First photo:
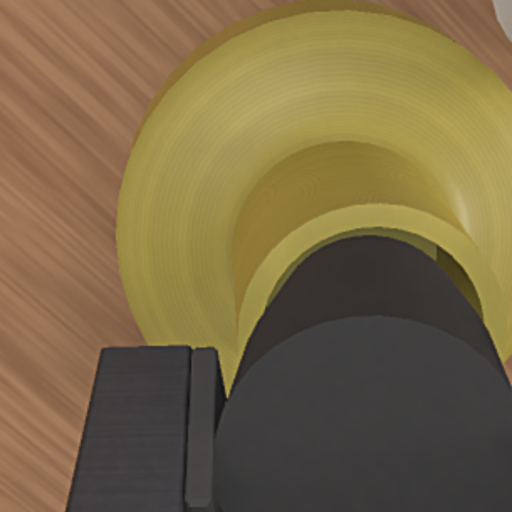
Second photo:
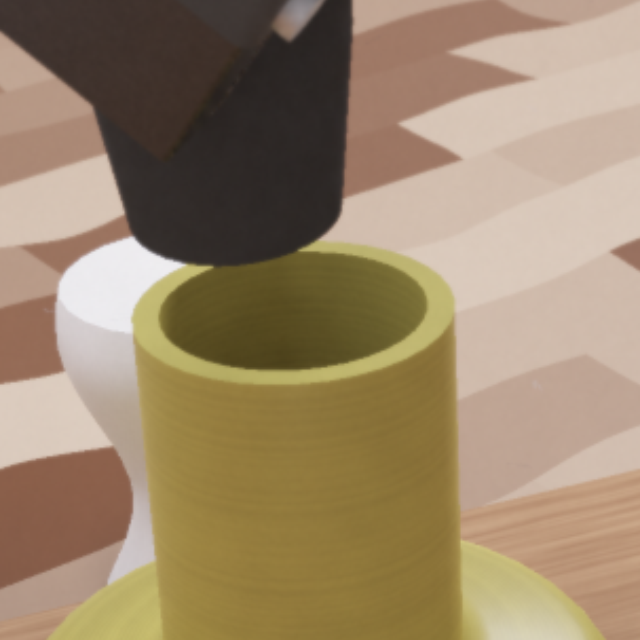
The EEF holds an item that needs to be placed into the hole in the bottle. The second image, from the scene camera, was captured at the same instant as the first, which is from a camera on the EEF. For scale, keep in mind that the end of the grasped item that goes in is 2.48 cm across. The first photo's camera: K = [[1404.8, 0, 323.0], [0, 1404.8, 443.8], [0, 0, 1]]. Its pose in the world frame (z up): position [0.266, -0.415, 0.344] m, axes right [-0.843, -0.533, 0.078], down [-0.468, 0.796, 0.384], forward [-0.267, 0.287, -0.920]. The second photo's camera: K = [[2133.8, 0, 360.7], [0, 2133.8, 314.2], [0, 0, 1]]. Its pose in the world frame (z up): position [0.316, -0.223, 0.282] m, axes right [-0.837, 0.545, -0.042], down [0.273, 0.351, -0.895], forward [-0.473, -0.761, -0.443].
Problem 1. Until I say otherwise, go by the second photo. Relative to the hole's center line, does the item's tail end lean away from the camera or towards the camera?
Towards
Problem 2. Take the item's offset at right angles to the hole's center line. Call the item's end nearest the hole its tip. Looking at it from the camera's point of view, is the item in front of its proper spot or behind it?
behind
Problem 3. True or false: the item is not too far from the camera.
False
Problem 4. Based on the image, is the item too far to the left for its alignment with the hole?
Yes
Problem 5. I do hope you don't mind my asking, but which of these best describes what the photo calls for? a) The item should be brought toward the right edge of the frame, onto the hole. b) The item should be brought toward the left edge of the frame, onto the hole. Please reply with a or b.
a
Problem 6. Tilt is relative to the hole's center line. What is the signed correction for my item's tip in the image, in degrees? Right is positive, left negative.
-2°
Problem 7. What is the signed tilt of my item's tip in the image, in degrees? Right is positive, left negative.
2°
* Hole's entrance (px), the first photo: (373, 337)
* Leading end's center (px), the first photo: (368, 327)
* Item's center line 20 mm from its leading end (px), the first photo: (369, 395)
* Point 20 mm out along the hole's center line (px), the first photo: (394, 399)
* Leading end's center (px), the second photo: (236, 211)
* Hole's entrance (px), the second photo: (293, 307)
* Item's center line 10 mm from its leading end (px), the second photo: (224, 116)
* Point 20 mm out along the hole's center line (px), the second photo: (280, 111)
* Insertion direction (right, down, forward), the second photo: [0.04, 0.90, 0.44]
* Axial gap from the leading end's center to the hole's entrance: 10.1 mm
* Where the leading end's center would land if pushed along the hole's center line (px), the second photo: (243, 308)
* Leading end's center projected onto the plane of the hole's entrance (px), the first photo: (358, 299)
